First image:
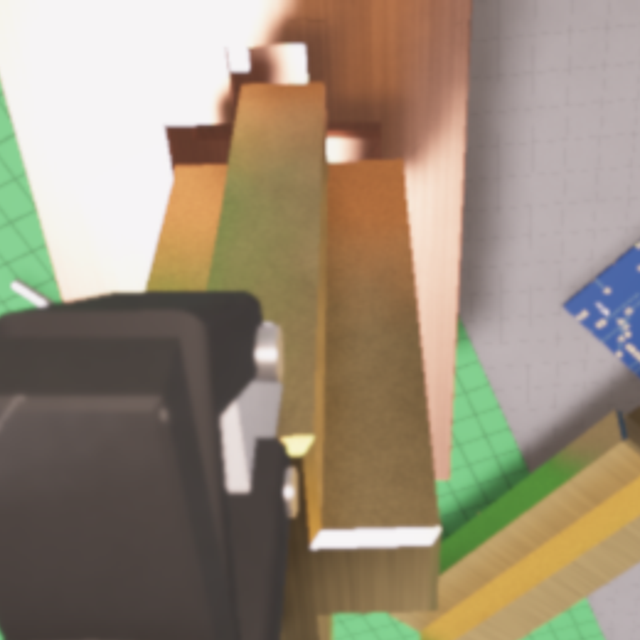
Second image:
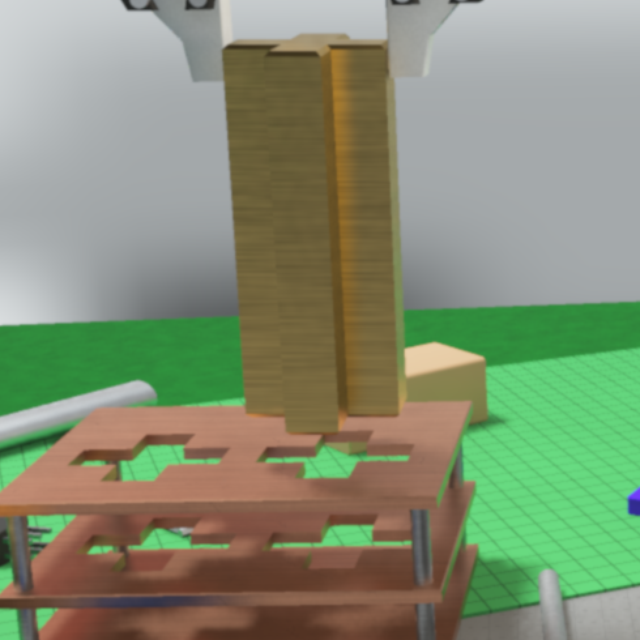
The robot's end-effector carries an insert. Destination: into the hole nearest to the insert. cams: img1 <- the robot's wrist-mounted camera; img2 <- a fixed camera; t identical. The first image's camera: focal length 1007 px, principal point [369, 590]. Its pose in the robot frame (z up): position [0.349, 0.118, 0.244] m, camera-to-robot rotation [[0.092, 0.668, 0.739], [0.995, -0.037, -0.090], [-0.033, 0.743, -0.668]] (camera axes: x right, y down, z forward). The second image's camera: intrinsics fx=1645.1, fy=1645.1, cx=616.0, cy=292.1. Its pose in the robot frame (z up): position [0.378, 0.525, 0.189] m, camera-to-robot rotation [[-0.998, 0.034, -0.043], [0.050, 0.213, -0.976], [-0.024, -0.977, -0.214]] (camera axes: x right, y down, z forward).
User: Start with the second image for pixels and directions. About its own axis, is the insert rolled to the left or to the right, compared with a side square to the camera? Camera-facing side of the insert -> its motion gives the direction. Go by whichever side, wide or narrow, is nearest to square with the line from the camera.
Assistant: Left
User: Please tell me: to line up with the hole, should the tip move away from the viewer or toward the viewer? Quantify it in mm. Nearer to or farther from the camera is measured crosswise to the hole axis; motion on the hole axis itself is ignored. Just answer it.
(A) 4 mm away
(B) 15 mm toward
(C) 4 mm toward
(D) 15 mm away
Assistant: A
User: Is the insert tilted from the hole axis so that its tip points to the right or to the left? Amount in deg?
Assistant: Left, 1 deg
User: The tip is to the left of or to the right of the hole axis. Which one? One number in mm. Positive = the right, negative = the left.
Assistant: -2
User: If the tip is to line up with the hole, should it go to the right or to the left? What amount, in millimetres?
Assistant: Right, 2 mm
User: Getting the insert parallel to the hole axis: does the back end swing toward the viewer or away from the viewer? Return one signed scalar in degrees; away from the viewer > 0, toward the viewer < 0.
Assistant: +3
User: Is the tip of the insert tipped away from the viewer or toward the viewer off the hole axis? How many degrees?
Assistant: Away, 3 deg
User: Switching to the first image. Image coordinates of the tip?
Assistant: [292, 197]
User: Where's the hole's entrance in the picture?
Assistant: [274, 160]
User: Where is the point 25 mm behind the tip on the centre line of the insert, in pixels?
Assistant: [288, 264]
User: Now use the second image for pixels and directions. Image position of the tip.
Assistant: [327, 410]
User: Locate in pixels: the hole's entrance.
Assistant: [336, 453]
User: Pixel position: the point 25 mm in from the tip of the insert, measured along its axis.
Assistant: [323, 322]
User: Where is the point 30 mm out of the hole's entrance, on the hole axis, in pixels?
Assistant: [329, 348]
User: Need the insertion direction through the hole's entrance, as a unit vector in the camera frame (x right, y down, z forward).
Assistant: [0.02, 0.98, 0.21]
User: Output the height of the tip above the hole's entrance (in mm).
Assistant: 14 mm
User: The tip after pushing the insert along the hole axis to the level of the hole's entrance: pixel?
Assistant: [330, 458]
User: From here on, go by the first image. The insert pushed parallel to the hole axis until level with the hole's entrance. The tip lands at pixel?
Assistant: [298, 163]
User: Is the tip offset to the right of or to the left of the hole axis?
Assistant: Right
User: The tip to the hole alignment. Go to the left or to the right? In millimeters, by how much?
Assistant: Left, 5 mm
